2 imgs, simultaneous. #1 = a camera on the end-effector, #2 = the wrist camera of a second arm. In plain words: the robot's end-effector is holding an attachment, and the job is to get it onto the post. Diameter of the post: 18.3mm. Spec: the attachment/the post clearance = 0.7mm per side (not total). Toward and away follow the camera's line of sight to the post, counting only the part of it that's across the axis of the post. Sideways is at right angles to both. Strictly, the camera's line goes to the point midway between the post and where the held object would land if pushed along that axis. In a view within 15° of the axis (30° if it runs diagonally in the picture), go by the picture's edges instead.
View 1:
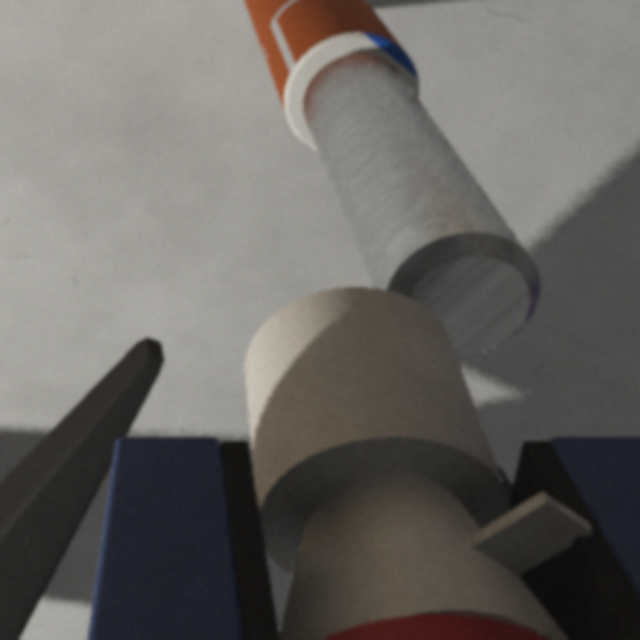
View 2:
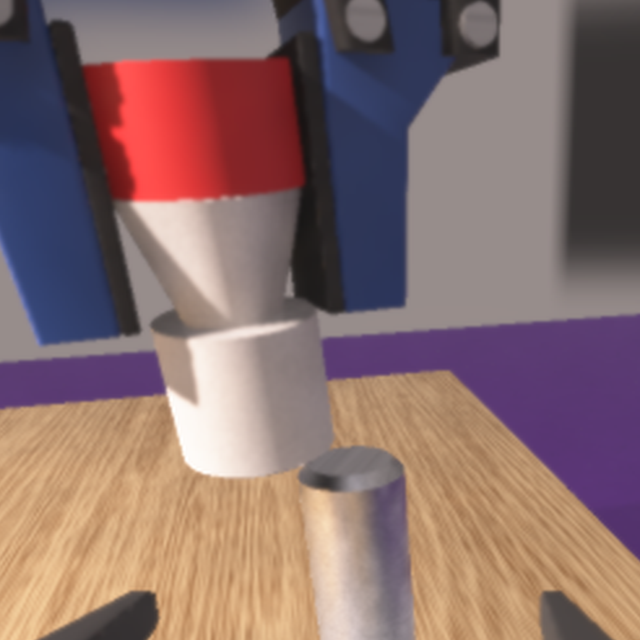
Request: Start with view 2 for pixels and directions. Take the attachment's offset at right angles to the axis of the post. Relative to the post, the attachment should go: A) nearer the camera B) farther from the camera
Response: B
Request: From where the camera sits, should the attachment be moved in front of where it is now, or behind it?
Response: behind
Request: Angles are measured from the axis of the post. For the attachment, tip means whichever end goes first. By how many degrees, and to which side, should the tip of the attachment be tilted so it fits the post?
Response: 2° to the left
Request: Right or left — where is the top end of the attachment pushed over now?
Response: It is pushed over to the left.
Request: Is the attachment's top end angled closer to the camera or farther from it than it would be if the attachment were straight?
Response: It's angled closer to the camera.
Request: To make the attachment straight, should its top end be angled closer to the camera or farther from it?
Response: It should be angled farther from the camera.
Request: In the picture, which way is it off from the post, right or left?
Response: left
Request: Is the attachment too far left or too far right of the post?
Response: left
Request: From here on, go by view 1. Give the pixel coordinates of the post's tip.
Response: [467, 308]
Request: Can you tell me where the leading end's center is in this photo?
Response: [347, 364]
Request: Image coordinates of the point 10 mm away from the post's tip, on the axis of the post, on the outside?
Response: [498, 365]
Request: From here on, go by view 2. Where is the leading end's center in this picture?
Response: [260, 445]
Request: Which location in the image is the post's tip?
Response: [350, 460]
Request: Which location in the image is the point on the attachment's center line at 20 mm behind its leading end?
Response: [235, 315]
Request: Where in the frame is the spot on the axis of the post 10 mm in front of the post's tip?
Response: [344, 403]
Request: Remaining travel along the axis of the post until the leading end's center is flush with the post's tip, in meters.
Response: 0.0063 m
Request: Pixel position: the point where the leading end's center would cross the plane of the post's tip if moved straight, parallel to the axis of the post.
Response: [266, 482]
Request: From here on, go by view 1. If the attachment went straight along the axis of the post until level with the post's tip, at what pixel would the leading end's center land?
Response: [336, 328]
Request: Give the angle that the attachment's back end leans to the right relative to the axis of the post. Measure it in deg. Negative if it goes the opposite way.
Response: -4
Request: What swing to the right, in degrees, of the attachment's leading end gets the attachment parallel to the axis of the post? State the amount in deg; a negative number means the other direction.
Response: -4
